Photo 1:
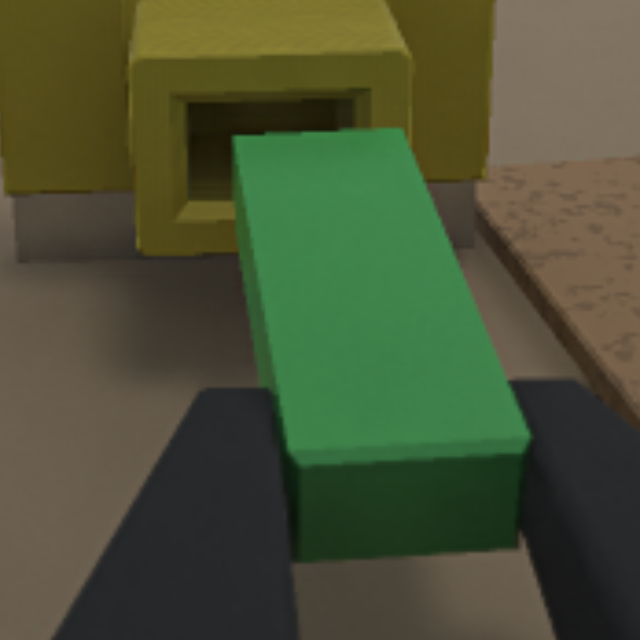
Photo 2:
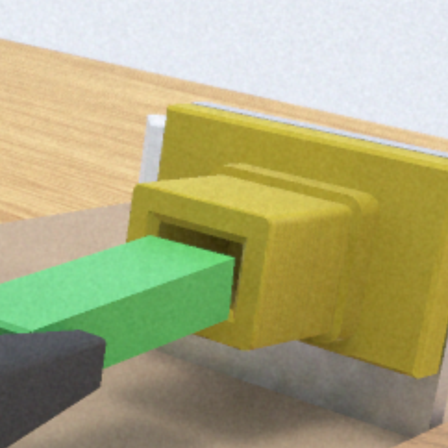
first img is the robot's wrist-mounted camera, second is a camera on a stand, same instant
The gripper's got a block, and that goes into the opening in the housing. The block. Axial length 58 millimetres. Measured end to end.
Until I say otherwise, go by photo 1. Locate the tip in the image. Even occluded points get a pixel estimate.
(316, 174)
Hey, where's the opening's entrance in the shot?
(271, 155)
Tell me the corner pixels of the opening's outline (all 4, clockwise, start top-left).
(184, 108), (356, 103), (355, 202), (188, 207)
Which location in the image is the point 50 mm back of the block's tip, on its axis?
(391, 445)
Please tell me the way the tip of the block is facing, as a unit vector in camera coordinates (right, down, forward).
[-0.06, -0.46, 0.88]
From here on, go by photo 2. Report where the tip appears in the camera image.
(191, 275)
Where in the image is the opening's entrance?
(190, 265)
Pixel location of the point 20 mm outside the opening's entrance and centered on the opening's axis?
(123, 276)
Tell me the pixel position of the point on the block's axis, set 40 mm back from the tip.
(54, 325)
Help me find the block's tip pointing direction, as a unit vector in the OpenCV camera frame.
[0.69, -0.29, 0.67]
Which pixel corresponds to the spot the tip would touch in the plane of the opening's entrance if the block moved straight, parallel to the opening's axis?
(210, 272)
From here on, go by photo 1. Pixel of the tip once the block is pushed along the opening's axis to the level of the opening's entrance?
(312, 155)
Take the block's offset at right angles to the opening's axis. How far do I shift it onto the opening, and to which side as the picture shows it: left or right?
4.8 mm to the left
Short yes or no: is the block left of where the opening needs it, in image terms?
No
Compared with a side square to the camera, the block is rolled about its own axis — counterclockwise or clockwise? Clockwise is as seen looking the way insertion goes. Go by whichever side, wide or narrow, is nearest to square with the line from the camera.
Clockwise
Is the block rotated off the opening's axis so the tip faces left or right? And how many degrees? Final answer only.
Left, 2°
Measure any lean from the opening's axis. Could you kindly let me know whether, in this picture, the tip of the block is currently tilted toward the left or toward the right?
The tip is tilted toward the left.
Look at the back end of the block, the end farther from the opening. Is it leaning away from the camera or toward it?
Away
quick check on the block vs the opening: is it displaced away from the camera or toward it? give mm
away from the camera, 0.9 mm
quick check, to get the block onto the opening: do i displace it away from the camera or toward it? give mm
toward the camera, 0.9 mm
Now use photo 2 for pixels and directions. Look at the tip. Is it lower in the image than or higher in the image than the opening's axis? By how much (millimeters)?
Lower, 1.9 mm
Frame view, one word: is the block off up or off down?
down
